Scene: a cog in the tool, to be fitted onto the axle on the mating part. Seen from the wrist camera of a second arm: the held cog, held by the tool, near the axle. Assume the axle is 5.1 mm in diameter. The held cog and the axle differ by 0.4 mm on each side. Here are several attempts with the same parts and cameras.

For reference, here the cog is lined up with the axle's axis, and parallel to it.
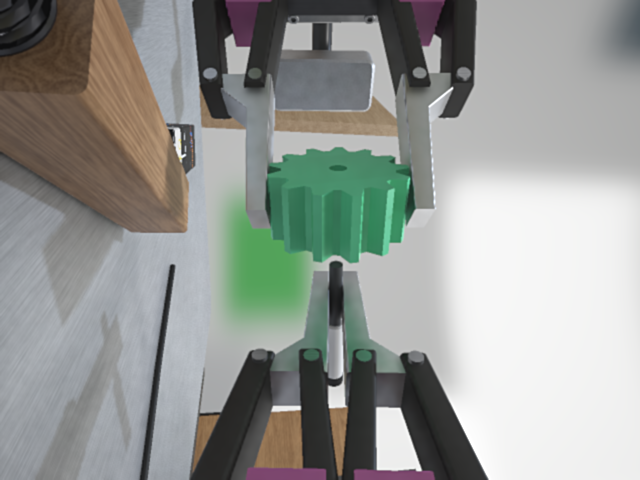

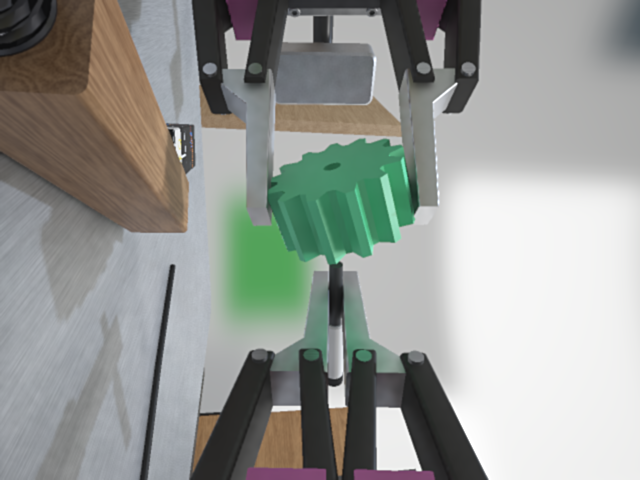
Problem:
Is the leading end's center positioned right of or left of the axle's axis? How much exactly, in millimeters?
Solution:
right, 4.1 mm
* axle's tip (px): (336, 264)

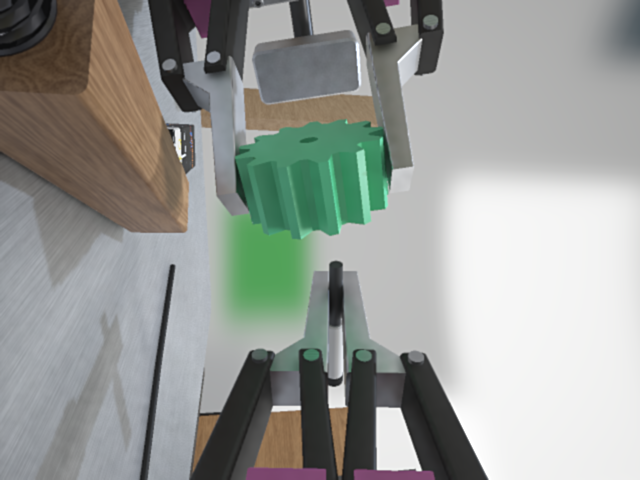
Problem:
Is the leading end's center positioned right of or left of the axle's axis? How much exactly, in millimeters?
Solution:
left, 6.0 mm
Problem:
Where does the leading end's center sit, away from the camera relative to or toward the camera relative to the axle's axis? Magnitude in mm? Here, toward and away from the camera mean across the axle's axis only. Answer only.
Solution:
toward, 1.8 mm
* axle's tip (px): (336, 264)

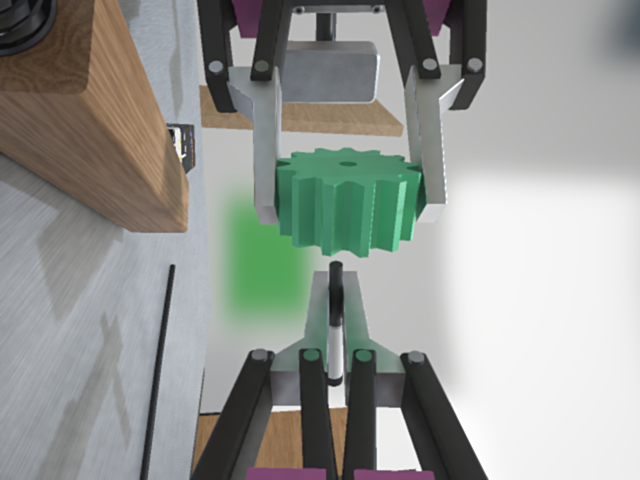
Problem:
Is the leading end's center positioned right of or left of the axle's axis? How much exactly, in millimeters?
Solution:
right, 2.7 mm
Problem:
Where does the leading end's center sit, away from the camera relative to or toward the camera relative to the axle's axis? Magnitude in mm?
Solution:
toward, 1.5 mm
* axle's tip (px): (336, 264)

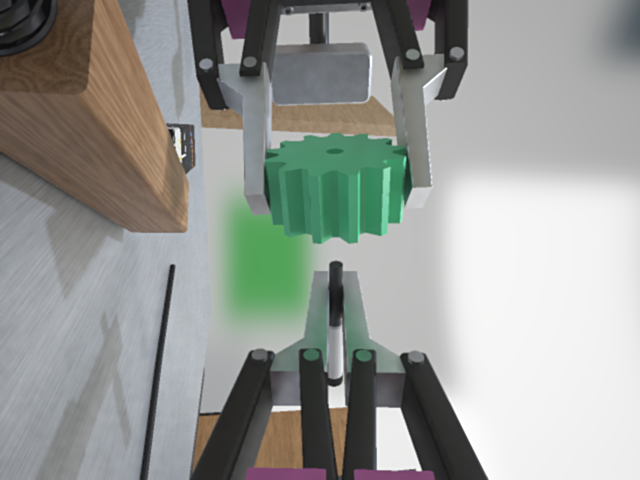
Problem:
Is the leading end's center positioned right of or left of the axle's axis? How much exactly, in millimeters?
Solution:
left, 0.3 mm
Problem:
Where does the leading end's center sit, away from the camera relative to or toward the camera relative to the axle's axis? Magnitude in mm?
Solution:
away, 4.0 mm
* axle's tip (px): (336, 264)

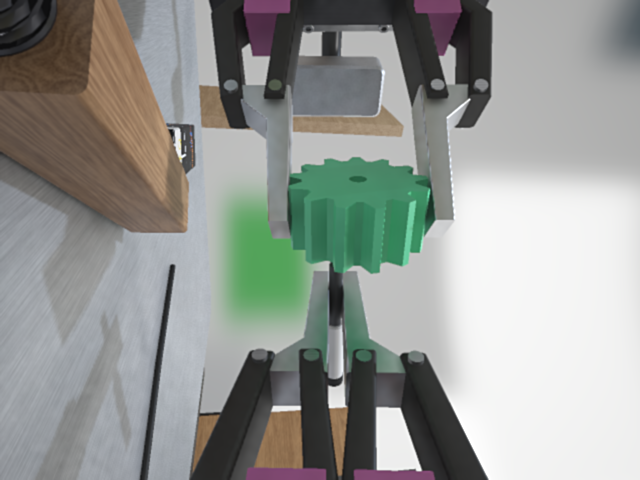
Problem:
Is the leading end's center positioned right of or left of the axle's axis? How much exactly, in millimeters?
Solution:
right, 6.5 mm
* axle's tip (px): (336, 264)

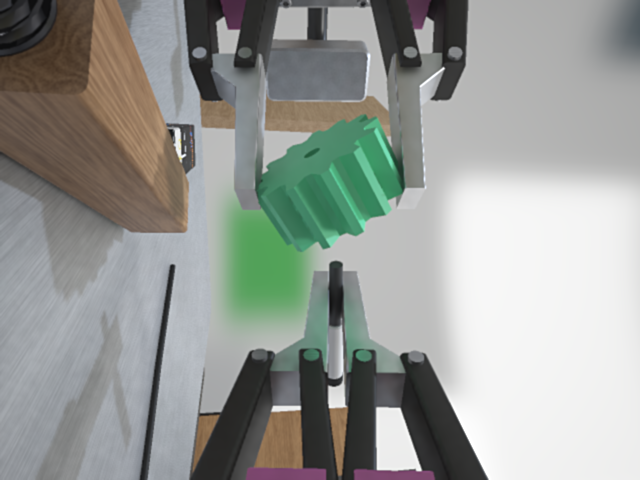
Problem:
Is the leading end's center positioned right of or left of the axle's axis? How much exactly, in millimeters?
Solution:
right, 1.9 mm
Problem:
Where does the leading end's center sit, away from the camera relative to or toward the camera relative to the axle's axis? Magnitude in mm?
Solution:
away, 1.5 mm
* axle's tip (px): (336, 264)

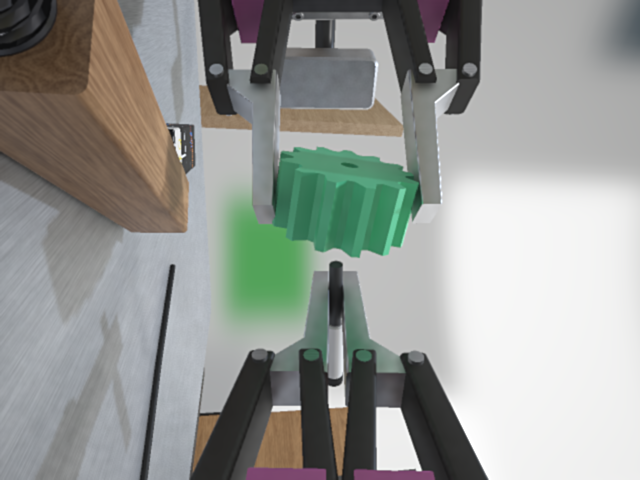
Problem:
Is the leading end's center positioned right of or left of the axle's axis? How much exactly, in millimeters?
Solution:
right, 0.2 mm
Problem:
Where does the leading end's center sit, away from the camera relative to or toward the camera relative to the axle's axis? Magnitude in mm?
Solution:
away, 0.2 mm
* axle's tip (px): (336, 264)
